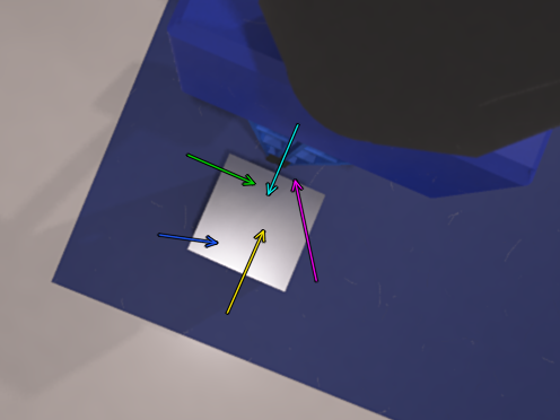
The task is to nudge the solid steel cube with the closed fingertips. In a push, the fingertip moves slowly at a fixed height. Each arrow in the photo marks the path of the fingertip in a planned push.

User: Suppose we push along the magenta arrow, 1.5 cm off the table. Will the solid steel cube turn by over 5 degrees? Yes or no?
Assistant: Yes
